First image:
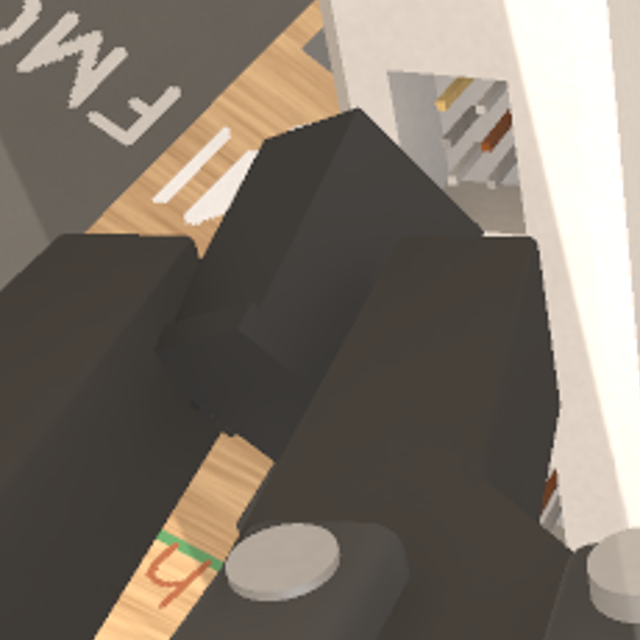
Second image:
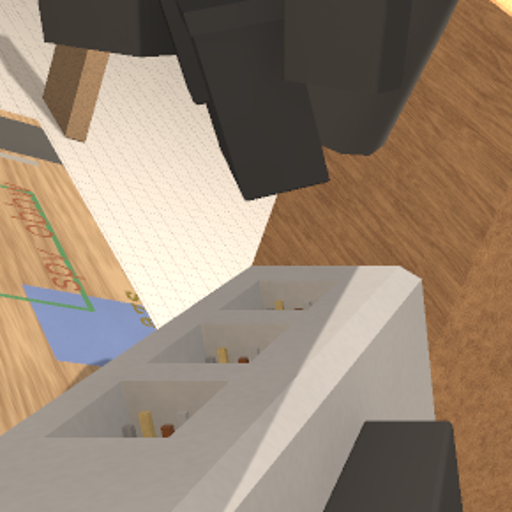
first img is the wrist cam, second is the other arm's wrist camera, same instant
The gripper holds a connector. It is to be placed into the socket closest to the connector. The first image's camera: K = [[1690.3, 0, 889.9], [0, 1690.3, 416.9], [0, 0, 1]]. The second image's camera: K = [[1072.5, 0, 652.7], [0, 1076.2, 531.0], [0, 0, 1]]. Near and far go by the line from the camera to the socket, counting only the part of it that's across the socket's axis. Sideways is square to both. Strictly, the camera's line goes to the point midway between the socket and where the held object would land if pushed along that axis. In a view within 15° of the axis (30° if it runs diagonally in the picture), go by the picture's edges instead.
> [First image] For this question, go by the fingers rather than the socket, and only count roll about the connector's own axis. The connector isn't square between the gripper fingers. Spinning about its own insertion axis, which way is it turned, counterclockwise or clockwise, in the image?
counterclockwise

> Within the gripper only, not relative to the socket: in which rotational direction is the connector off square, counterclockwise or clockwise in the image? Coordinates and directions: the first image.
Counterclockwise

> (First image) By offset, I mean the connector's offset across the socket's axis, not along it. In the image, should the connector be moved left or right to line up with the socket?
Right

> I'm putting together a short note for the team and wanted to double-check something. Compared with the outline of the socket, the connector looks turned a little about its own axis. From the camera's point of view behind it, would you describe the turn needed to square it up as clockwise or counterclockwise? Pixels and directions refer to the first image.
Clockwise

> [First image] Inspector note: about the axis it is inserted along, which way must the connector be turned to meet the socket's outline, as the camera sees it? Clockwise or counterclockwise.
clockwise

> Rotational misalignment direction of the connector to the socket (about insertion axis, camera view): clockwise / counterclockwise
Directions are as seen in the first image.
counterclockwise

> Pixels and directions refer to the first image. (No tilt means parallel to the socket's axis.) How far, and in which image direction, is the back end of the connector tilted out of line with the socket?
12.5° to the right

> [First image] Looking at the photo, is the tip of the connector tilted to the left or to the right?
To the left.

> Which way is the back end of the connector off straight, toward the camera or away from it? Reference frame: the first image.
Away from the camera, by 15.4°.

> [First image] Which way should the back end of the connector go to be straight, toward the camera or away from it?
Toward the camera, by 15.4°.

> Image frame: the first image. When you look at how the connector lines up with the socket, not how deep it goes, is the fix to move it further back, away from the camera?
Yes

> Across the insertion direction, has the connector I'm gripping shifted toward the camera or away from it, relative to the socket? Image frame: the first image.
It has shifted toward the camera.

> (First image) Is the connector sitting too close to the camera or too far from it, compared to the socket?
Too close
